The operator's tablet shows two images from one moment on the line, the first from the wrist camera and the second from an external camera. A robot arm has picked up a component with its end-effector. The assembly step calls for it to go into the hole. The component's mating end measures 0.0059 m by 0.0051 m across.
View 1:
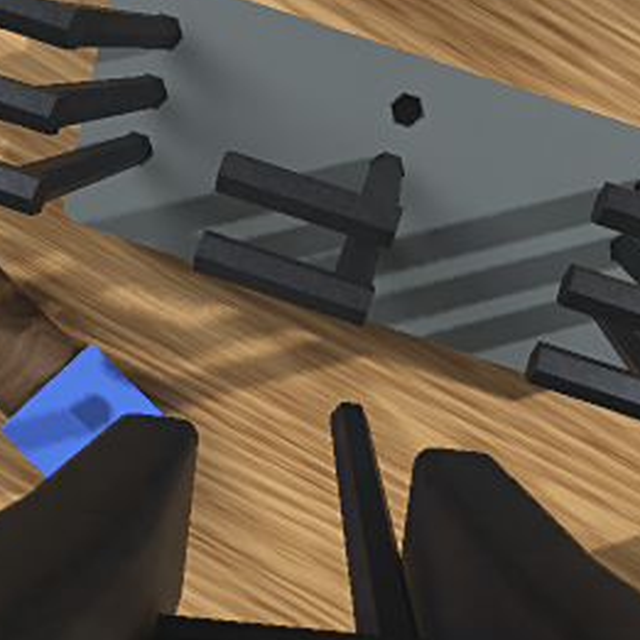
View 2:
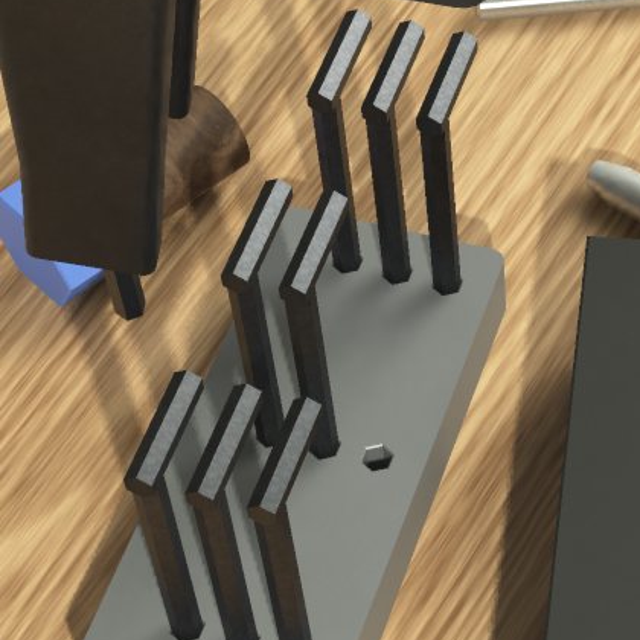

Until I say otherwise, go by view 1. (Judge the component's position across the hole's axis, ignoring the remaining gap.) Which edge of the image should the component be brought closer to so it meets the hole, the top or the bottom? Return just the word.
top
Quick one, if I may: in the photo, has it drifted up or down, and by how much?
Down, 42.1 mm
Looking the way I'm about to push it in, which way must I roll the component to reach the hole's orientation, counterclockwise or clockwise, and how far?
Clockwise, 11°.
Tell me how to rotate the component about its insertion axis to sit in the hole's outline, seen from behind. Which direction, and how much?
Clockwise, 11 degrees
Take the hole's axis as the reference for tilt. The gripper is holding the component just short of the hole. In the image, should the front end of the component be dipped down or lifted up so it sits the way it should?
up
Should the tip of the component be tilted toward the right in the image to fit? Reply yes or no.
yes
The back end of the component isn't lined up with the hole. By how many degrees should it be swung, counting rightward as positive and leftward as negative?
-8°
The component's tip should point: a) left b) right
b
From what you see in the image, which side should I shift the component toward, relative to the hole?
The right
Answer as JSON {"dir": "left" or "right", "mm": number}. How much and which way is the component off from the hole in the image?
{"dir": "left", "mm": 6.8}
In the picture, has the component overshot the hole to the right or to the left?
It has overshot to the left.
